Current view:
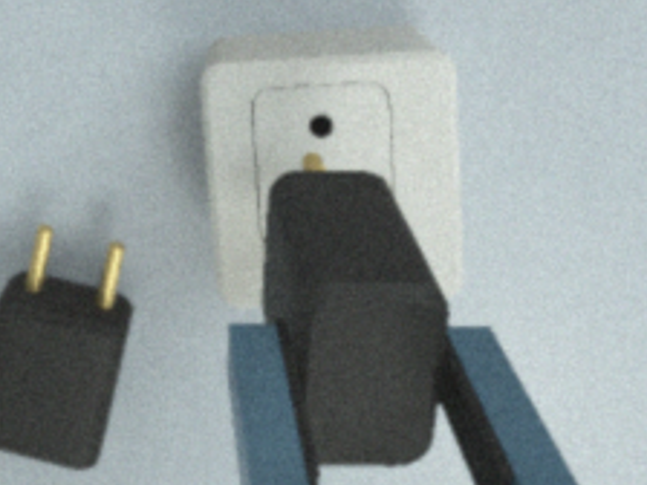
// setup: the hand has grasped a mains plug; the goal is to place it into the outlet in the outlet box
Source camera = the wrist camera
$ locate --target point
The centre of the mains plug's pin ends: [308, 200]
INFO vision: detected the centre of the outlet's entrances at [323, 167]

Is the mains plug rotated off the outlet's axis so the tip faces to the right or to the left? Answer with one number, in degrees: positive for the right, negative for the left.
-3
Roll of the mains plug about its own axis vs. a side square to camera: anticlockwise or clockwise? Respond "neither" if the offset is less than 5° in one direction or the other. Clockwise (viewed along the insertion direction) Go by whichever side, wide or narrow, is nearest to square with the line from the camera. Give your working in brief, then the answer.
Across its tip, its midline runs from [298, 200] to [318, 200]
Square to the camera, that would run from [299, 203] to [317, 197]
So it's rolled about 20° clockwise
Answer: Clockwise
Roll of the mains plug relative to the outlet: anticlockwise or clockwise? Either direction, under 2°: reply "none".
Clockwise
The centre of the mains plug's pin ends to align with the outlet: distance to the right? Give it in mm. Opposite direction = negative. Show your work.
Tip at [308, 200], outlet at [323, 167]
Gap along the axis ≈ 9.7 mm
Pushed straight in, it lands at [305, 185]
Its miss has a component of 21.5 px to the left
Scale that way ≈ 4.51 px/mm
Offset = 21.5 / 4.51 = 4.8 mm
Answer: 4.8
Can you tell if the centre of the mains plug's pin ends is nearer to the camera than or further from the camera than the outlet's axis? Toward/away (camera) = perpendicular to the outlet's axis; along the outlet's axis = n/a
Further
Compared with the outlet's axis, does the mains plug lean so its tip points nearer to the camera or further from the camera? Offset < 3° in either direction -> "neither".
Nearer
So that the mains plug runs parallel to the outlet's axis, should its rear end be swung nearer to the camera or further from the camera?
Nearer
